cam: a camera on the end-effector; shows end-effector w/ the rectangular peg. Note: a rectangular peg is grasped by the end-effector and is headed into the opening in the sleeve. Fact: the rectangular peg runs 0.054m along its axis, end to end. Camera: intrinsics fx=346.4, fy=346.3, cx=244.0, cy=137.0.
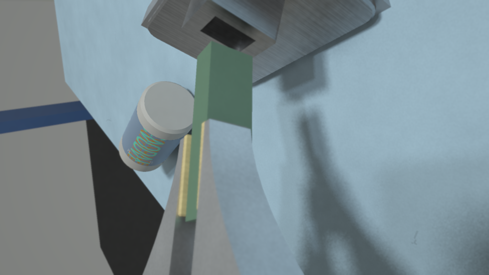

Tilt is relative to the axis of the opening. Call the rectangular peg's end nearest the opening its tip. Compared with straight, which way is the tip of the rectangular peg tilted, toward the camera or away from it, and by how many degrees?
Away from the camera, 3°
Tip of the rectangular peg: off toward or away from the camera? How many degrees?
Away, 3°
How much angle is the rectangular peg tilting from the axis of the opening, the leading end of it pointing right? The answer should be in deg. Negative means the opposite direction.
-11
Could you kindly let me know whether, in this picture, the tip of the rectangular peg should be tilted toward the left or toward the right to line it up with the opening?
The tip should be tilted toward the right.
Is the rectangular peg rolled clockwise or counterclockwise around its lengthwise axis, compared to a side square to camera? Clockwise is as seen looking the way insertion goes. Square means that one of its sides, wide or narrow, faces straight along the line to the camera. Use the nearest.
Clockwise
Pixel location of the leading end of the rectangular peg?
(224, 56)
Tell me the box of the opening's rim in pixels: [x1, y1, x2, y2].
[199, 16, 255, 52]
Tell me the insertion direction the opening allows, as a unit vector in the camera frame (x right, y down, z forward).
[0.21, -0.92, 0.33]
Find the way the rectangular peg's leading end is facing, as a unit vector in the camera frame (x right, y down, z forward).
[0.01, -0.94, 0.35]
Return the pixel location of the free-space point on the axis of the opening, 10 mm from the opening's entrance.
(220, 60)
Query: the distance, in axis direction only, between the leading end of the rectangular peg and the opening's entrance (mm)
7.8
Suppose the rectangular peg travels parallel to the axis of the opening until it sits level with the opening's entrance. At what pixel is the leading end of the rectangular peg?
(230, 37)
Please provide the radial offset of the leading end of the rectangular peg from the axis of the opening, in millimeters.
1.0
